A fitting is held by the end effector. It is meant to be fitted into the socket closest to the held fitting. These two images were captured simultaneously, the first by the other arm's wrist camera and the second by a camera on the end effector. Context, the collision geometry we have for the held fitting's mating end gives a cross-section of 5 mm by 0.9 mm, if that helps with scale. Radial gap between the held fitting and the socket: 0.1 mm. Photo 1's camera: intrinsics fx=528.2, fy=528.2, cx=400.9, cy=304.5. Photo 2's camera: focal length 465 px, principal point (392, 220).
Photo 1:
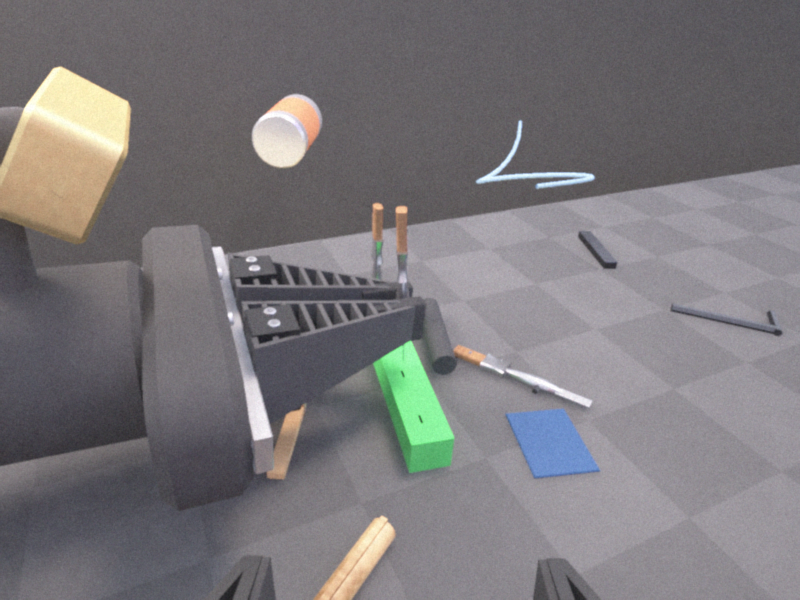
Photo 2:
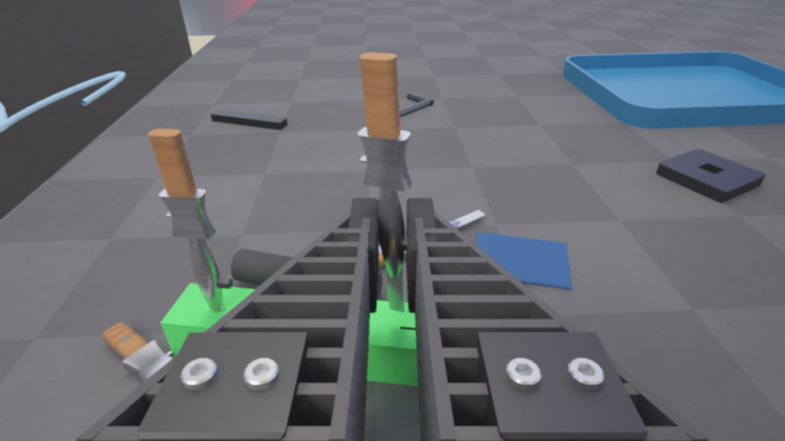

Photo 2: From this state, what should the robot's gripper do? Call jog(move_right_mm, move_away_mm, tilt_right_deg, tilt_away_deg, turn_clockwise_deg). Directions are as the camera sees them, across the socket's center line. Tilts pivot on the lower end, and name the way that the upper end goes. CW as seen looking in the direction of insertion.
jog(3.4, -1.4, 3, 2, -14)
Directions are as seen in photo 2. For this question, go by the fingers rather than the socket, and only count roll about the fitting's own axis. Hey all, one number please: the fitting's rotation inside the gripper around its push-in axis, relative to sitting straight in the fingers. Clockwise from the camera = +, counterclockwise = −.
22°
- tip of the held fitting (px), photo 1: (403, 359)
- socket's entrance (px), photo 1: (402, 374)
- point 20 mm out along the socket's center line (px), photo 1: (404, 340)
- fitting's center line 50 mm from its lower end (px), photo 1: (402, 264)
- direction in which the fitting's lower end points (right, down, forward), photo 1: [0.01, 0.86, 0.51]
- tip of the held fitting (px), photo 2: (397, 310)
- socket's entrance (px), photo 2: (408, 328)
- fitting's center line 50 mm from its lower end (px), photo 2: (386, 162)
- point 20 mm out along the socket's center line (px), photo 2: (409, 278)
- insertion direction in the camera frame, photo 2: [0.01, 0.83, 0.56]
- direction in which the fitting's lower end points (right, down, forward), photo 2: [0.06, 0.81, 0.59]
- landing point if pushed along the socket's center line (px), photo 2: (397, 324)
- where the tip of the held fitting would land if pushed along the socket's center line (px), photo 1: (403, 369)
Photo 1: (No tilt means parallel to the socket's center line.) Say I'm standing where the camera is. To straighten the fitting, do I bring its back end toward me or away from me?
Toward
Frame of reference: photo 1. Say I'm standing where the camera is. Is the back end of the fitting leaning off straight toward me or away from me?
Away
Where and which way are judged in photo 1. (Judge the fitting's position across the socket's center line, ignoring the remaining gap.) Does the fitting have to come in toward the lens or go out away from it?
in
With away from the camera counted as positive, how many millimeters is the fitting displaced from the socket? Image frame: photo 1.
3.7 mm
